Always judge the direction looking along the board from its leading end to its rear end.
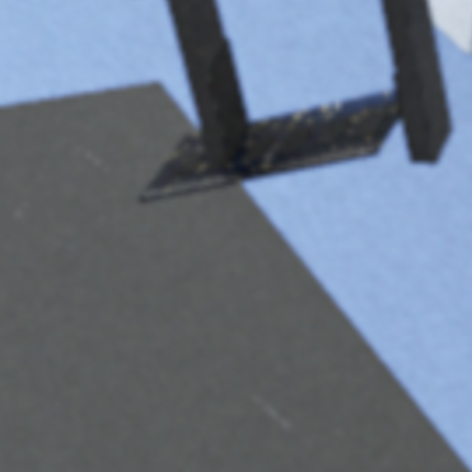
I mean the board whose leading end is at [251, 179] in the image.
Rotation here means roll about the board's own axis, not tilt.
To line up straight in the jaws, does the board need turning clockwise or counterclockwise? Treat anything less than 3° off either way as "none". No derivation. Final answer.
Clockwise
